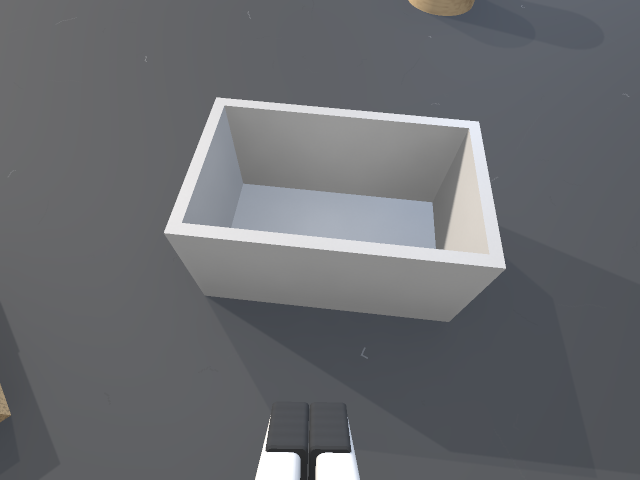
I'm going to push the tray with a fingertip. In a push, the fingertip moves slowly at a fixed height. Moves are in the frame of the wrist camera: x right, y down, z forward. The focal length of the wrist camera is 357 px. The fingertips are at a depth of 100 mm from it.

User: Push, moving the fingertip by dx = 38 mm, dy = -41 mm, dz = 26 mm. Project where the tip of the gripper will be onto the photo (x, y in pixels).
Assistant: [419, 265]

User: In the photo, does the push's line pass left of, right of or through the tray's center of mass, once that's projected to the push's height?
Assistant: Right of it

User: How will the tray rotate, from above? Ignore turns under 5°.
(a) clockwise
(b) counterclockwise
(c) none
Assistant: b
